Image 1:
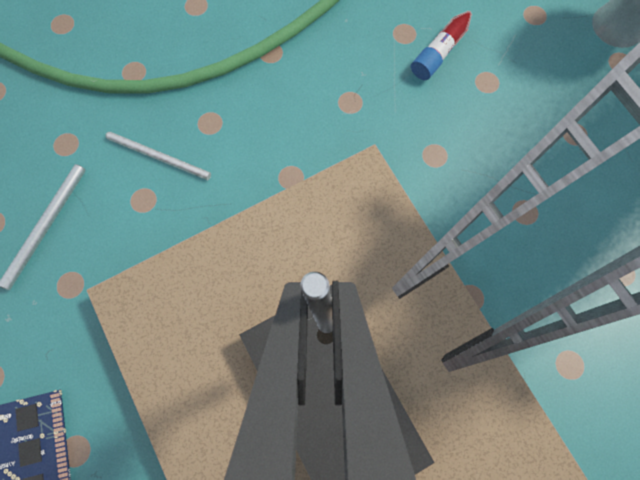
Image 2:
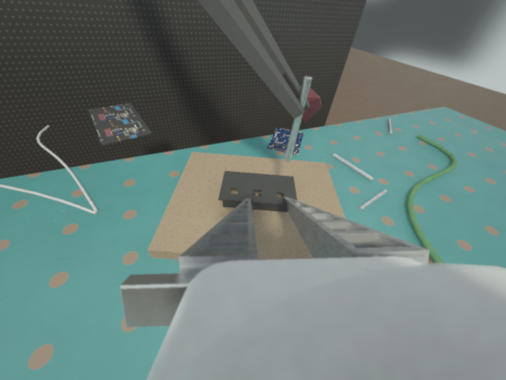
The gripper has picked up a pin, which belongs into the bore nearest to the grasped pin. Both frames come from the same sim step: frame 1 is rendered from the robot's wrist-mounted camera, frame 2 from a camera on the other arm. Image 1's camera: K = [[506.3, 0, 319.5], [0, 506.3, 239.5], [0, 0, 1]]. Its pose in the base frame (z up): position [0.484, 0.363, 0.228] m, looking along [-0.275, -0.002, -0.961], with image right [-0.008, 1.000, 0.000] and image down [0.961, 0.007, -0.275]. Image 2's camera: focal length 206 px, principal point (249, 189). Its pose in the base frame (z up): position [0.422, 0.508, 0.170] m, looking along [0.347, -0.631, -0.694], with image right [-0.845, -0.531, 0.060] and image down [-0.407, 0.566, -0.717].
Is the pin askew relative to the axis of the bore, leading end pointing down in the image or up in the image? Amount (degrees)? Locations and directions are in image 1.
0°
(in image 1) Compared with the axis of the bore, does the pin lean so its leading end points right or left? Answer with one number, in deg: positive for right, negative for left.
3
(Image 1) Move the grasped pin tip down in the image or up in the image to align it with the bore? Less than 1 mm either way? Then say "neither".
neither
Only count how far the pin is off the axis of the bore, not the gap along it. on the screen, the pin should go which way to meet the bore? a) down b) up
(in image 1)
b
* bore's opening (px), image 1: (326, 334)
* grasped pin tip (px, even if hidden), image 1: (326, 324)
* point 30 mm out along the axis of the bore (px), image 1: (327, 326)
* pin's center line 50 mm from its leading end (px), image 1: (318, 297)
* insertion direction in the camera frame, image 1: [0.00, 0.28, 0.96]
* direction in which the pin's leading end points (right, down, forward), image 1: [0.05, 0.28, 0.96]
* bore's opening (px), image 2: (280, 194)
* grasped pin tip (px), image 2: (287, 160)
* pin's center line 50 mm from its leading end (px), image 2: (302, 100)
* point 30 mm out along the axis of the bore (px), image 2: (285, 170)
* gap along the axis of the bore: 41.2 mm
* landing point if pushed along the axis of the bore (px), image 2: (279, 193)
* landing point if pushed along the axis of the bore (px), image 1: (325, 336)
